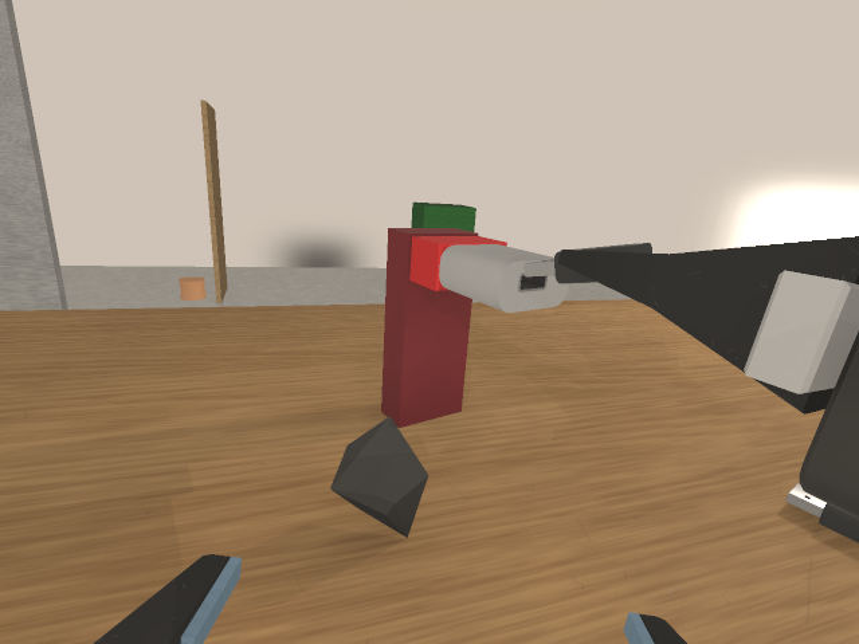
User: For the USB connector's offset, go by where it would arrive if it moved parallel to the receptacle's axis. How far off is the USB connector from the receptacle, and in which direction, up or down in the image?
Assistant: 4.6 mm up
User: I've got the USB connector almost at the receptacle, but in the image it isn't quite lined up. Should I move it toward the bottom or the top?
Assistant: bottom
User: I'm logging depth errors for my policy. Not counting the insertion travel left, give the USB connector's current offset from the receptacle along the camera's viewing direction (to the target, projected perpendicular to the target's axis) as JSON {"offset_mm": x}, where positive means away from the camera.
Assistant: {"offset_mm": -10.1}
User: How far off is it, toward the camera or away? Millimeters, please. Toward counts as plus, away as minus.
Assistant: +10.1 mm
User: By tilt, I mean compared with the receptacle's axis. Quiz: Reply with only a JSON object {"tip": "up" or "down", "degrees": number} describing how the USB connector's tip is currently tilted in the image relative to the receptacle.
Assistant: {"tip": "down", "degrees": 16}
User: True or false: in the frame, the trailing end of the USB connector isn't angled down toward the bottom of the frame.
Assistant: True
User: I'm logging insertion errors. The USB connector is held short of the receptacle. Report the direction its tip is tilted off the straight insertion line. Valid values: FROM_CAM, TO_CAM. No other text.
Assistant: TO_CAM
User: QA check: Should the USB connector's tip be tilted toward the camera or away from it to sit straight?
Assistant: The tip should be tilted 7° away from the camera.
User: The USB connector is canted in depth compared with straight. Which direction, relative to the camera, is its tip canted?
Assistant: Toward the camera
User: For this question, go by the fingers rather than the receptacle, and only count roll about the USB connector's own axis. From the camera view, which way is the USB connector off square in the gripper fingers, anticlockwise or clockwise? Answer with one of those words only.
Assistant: anticlockwise
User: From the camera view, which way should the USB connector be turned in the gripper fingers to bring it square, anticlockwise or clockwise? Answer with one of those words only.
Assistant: clockwise
